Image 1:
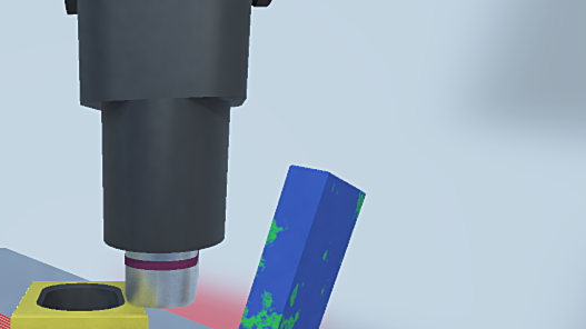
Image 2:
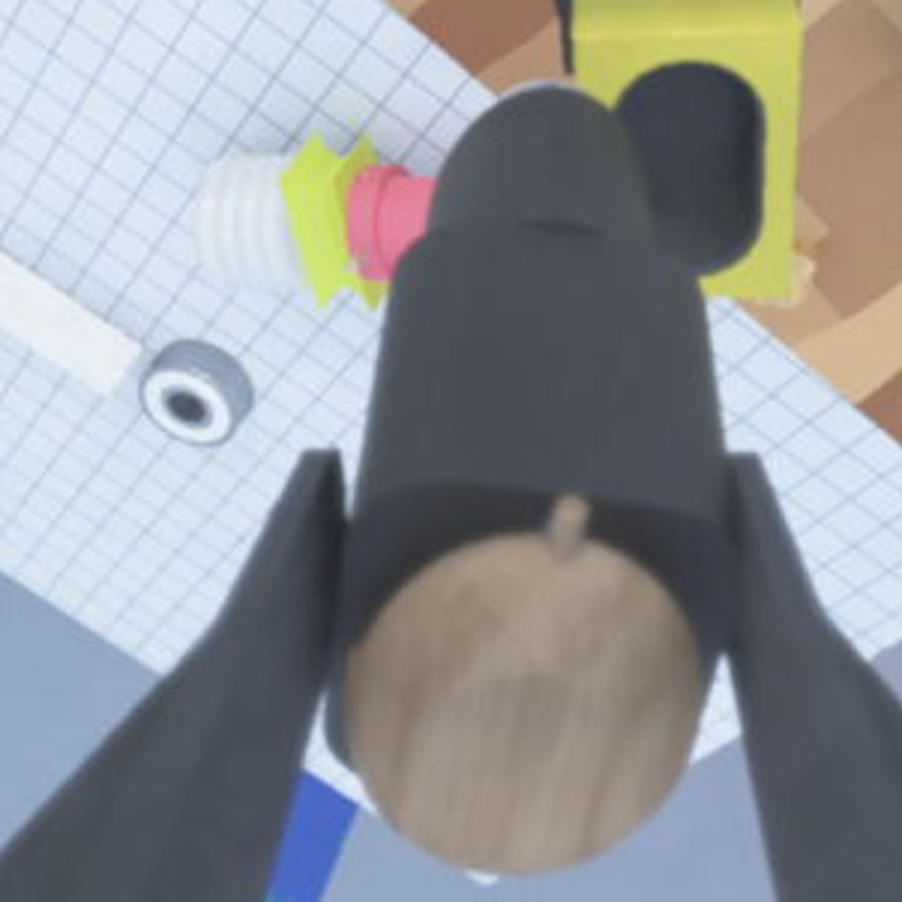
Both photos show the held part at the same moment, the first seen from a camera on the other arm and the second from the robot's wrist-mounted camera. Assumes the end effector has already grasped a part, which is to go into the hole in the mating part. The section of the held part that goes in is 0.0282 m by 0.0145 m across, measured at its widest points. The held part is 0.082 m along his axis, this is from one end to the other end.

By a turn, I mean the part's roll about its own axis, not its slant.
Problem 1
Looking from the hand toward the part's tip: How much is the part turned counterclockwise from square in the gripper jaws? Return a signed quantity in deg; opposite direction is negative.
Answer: -9
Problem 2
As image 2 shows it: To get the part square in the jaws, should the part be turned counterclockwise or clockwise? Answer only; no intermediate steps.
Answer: Counterclockwise
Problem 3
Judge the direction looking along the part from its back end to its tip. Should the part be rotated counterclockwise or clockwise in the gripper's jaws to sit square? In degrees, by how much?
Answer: Counterclockwise, 9 degrees
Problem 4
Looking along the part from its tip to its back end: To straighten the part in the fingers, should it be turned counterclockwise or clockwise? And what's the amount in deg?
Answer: Clockwise, 9 degrees
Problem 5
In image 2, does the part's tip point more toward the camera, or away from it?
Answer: Away
